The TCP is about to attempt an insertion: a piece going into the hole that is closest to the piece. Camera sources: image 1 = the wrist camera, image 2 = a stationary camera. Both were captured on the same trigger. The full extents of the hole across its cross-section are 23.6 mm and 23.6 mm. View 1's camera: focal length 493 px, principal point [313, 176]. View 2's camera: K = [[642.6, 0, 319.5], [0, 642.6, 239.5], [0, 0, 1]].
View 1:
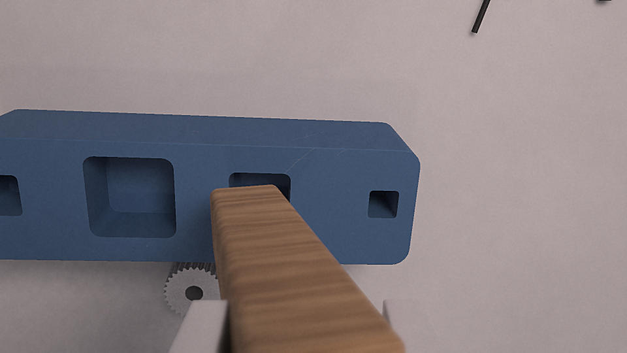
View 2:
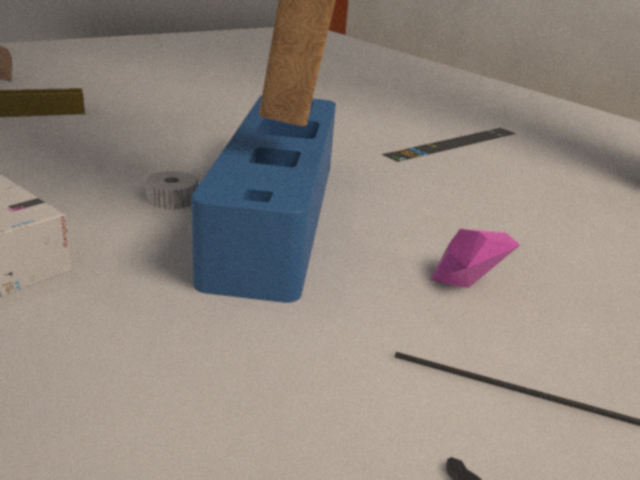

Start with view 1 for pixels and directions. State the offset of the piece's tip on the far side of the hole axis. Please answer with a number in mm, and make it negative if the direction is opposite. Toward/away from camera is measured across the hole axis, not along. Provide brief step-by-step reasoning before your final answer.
View 1: tip at [246, 219], hole at [259, 201]
View 2: tip at [284, 110], hole at [275, 156]
Let g be the gap along the axis, d the offset away from view 1's camera, and s the offset to the right in view 1
s ≈ -4.0 mm
In view 1 it looks 6.6 mm out along the axis: 0.39 g + 0.92 d + 0.02 s = 6.6
In view 2 it looks 22.7 mm out along the axis: 0.94 g + 0.08 d - 0.34 s = 22.7
Solving: g = 22.9 mm, d = -2.5 mm
Answer: -2.5
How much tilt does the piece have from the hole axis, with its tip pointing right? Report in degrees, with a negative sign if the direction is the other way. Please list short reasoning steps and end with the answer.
Tip at [246, 219]
50 mm back along its center line: [269, 275]
If it were straight, that would be at [232, 306]
The difference has a component of 32.3 px right
At about 4.09 px/mm, that's 32.3 / 4.09 = 7.9 mm
Its tail end leans asin(7.9 / 50) = 9° that way, so its tip points left
Answer: -9
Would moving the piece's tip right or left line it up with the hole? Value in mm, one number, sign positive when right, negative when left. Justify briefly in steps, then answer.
Tip at [246, 219], hole at [259, 201]
Gap along the axis ≈ 23.0 mm
Pushed straight in, it lands at [250, 194]
Its miss has a component of 10.4 px left
Scale that way ≈ 2.6 px/mm
Offset = 10.4 / 2.6 = 4.0 mm
Answer: +4.0
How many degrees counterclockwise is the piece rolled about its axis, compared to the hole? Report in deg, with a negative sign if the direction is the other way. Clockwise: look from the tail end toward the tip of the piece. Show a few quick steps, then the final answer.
Across its tip, its midline runs from [211, 222] to [279, 216]
Matched to the hole, that would run from [211, 221] to [279, 218]
So it's rolled about 3° counterclockwise
Answer: +3
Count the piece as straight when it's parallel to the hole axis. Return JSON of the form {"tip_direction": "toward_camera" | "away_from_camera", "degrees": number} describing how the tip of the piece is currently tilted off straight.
{"tip_direction": "away_from_camera", "degrees": 10}
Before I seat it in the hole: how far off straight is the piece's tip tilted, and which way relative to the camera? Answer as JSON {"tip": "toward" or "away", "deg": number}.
{"tip": "away", "deg": 10}
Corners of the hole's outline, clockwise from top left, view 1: [228, 172], [291, 173], [288, 229], [229, 228]
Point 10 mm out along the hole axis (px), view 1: [258, 212]
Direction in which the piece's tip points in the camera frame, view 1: [-0.24, -0.19, 0.95]
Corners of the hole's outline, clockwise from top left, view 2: [256, 146], [301, 151], [295, 167], [247, 162]
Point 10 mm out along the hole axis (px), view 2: [276, 137]
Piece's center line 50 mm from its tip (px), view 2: [305, 9]
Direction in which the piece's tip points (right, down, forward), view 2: [-0.21, 0.76, 0.61]
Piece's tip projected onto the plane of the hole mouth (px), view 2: [282, 155]
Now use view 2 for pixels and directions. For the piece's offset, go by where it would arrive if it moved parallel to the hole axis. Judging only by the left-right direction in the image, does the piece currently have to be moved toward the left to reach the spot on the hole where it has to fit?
Yes
